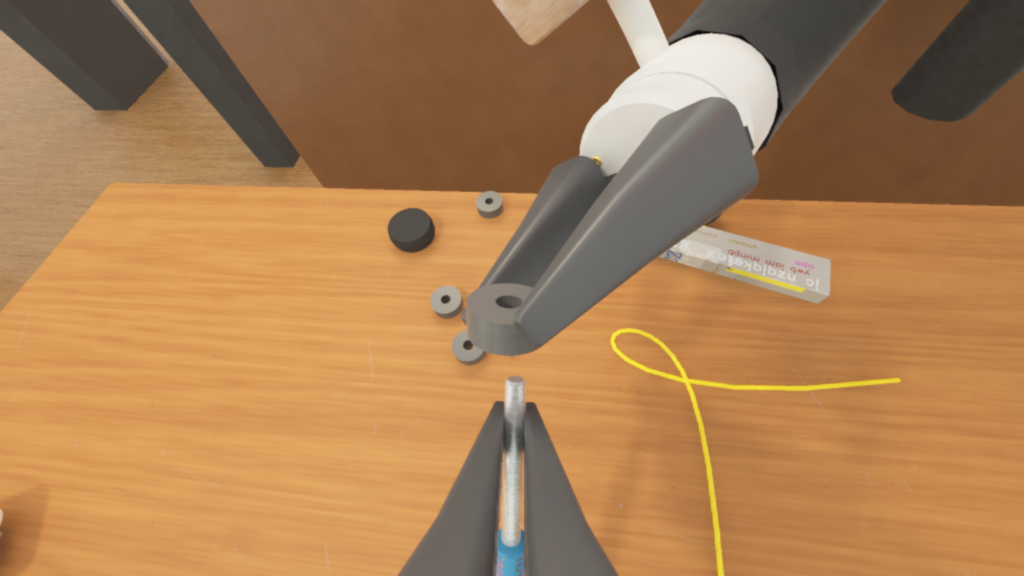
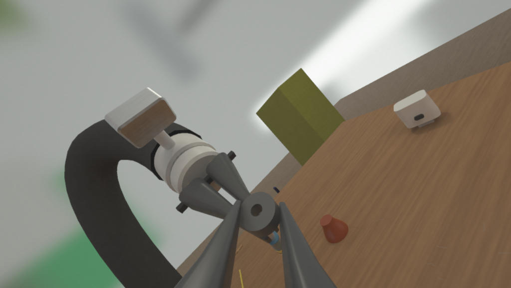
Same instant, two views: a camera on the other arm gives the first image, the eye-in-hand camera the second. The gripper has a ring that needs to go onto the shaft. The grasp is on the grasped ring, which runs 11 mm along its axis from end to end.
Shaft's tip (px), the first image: (515, 379)
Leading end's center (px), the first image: (507, 331)
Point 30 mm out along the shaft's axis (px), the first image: (518, 284)
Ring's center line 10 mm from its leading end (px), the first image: (509, 303)
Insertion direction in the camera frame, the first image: [-0.02, 0.98, 0.19]
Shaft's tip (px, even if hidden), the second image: (260, 222)
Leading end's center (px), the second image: (263, 216)
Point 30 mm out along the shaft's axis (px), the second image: (250, 210)
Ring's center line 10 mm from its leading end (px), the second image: (256, 210)
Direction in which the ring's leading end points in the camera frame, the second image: [0.43, 0.66, 0.62]
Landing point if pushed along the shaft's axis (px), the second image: (266, 222)
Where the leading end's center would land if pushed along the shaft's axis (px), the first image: (506, 373)

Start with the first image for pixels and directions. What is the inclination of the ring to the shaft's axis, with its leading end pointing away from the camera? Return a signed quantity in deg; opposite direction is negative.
16

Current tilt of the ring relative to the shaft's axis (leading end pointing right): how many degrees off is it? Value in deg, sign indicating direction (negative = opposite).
-2

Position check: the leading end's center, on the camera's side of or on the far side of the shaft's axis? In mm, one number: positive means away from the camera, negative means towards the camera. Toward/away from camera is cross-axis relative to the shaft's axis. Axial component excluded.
3.7

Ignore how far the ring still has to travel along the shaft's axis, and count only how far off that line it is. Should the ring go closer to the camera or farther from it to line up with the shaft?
Closer

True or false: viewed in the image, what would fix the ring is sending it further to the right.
True

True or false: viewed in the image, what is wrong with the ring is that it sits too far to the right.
False

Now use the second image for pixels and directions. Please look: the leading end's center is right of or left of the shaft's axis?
Right

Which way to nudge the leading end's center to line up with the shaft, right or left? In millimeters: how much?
4.7 mm left
